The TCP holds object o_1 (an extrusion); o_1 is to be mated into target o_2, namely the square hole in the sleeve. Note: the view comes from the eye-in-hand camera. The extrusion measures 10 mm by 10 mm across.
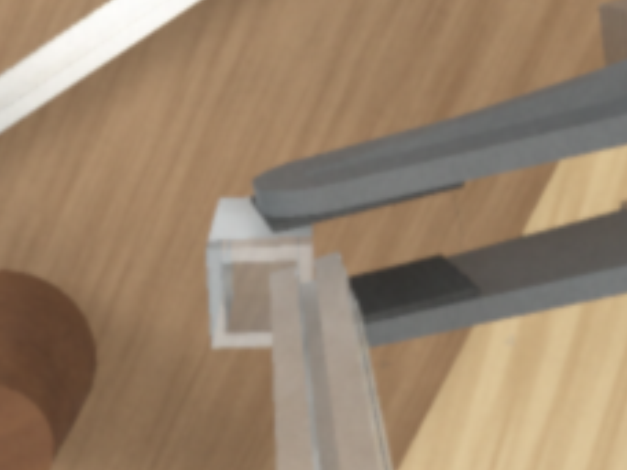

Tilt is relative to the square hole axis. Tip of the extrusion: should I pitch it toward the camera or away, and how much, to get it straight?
Away, 3°
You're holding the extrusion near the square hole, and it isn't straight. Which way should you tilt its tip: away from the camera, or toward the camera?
away
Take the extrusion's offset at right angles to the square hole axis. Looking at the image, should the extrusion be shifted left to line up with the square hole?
Yes
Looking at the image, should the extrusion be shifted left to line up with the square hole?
Yes
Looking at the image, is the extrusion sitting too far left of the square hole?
No
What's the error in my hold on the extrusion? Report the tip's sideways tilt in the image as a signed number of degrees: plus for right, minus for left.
-2°
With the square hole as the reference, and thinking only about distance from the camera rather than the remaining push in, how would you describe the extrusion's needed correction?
Further from the camera
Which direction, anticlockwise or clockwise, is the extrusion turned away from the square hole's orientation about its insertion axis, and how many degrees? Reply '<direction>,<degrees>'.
anticlockwise,17
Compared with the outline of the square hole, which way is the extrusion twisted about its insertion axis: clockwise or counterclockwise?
It's twisted counterclockwise.
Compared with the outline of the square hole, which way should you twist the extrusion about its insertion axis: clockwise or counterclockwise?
Twist it clockwise.
